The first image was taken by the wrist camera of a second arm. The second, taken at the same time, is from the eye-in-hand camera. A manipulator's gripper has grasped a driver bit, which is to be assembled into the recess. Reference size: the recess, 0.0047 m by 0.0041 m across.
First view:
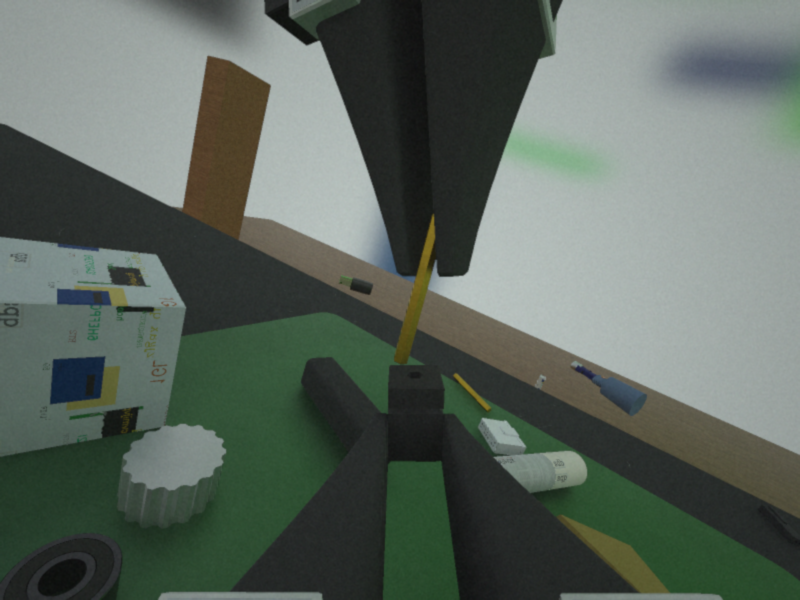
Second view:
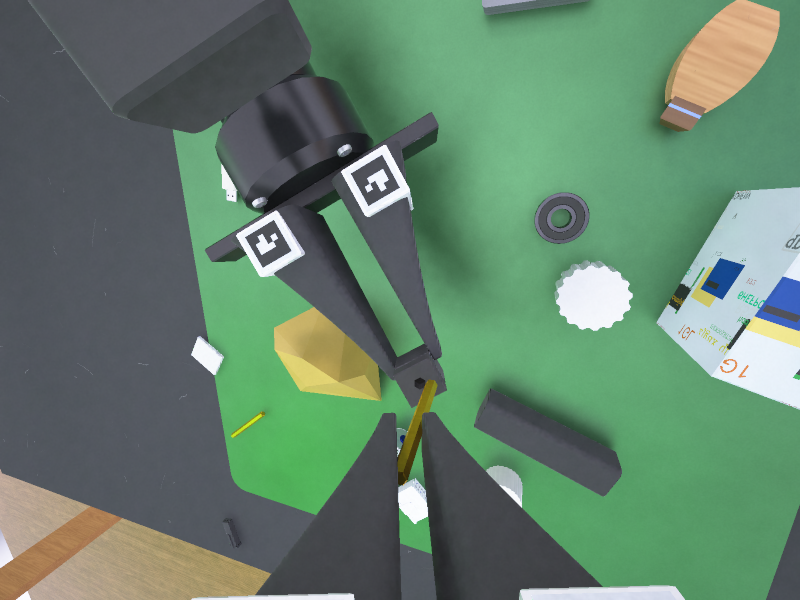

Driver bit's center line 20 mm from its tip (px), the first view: (418, 294)
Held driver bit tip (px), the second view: (431, 384)
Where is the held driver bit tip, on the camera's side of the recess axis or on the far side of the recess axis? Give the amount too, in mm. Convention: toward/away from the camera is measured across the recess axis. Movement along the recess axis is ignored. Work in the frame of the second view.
1 mm to the camera's side
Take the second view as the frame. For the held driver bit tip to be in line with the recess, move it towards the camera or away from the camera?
Away
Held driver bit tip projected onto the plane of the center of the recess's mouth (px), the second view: (431, 380)
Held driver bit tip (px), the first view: (400, 361)
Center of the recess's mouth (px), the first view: (415, 375)
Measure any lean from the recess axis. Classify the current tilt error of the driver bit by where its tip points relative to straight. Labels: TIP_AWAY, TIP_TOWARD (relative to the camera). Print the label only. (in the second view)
TIP_TOWARD
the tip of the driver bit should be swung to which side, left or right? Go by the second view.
left
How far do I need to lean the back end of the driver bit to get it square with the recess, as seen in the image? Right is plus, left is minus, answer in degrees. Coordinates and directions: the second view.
12°
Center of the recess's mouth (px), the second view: (419, 383)
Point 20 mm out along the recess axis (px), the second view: (419, 407)
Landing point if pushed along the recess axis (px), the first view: (399, 373)
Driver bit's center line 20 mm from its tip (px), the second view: (420, 416)
